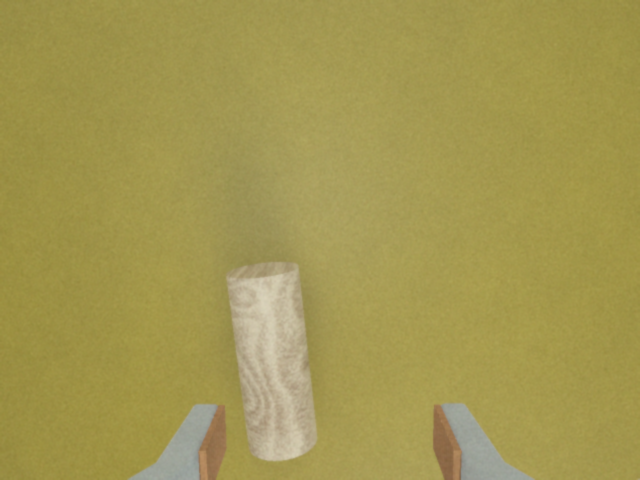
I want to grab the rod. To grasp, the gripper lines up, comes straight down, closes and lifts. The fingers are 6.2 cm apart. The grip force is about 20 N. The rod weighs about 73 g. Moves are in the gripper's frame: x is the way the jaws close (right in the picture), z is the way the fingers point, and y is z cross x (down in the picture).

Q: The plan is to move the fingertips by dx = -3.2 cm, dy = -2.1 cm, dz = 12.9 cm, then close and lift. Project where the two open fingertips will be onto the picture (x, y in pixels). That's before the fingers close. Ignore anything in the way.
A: (211, 268) and (326, 267)

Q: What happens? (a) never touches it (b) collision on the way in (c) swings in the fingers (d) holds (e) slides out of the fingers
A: d
